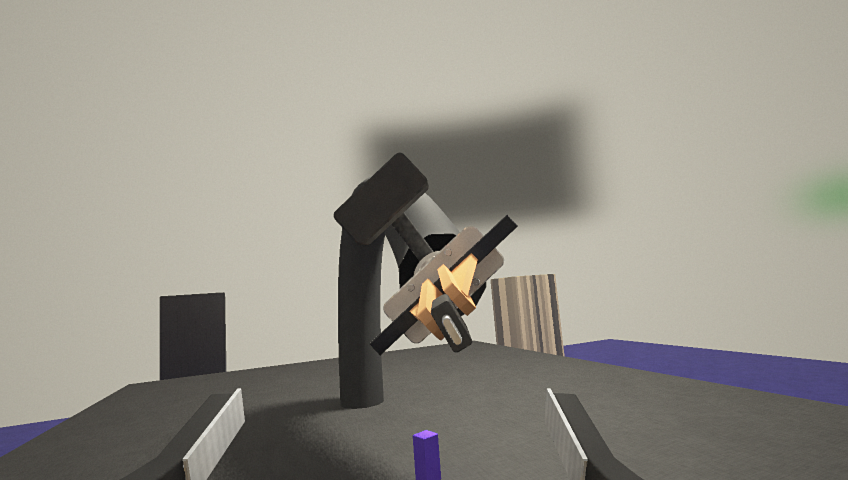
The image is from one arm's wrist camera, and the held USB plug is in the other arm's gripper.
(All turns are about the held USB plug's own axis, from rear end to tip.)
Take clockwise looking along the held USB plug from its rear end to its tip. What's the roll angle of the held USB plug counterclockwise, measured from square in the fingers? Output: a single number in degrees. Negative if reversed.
12.4

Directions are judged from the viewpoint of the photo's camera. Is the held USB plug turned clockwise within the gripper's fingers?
Yes

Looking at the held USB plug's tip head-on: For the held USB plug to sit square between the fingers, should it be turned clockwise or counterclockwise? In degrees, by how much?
12.4 degrees counterclockwise
